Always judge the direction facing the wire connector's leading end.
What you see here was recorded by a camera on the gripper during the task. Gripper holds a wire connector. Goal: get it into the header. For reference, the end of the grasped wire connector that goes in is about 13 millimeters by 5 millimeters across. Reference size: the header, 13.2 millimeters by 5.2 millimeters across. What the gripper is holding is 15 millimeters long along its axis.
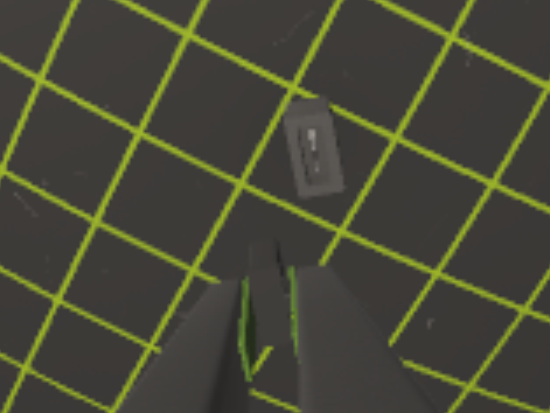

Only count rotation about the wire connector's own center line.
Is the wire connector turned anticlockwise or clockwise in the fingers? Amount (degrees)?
0°
